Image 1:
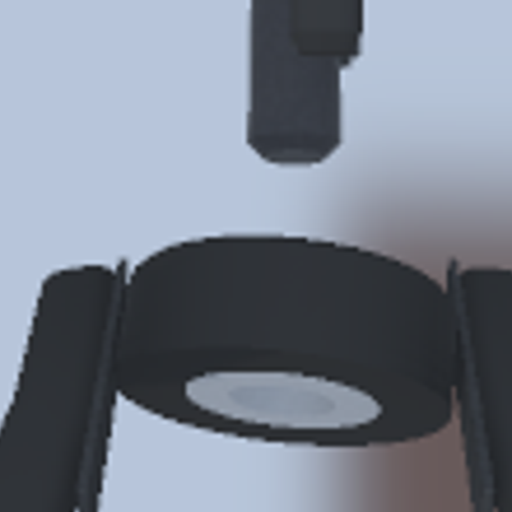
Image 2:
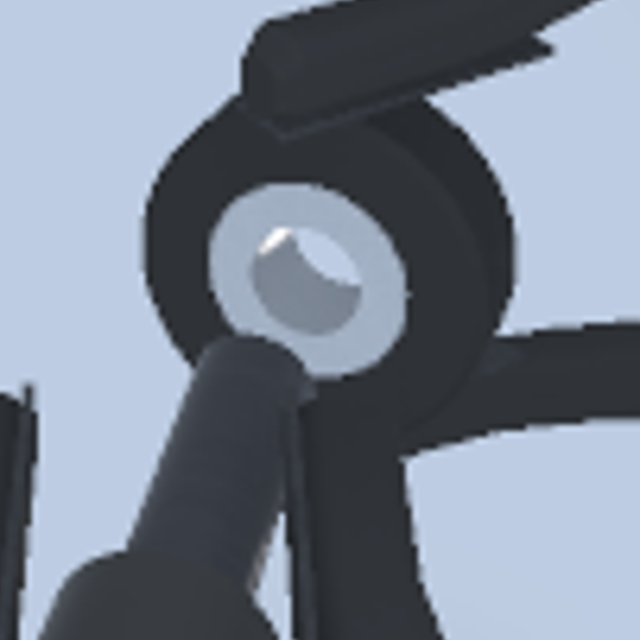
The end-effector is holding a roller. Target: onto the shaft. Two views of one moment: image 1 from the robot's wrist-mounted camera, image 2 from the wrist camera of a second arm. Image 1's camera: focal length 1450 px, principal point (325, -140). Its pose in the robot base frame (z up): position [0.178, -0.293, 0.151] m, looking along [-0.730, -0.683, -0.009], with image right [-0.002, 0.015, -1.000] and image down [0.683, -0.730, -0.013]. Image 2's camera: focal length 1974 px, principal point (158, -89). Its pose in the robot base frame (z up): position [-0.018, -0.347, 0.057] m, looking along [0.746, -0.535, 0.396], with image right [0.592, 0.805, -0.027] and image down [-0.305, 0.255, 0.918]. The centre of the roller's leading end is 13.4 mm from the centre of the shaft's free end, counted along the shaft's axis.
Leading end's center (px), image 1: (293, 293)
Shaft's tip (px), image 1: (294, 157)
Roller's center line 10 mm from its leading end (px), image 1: (282, 400)
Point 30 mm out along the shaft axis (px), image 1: (291, 480)
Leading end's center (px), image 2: (305, 281)
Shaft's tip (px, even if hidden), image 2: (257, 374)
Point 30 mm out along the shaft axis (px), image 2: (322, 181)
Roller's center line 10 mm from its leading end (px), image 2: (344, 233)
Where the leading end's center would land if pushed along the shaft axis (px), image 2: (274, 376)
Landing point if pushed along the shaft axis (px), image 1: (294, 154)
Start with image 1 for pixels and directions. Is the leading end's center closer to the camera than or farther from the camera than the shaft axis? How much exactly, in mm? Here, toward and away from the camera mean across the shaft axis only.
1 mm closer
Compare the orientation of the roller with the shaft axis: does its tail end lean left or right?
Left
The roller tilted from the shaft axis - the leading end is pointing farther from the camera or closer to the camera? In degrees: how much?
10° farther
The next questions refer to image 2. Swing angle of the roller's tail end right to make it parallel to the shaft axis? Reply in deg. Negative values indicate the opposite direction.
-11
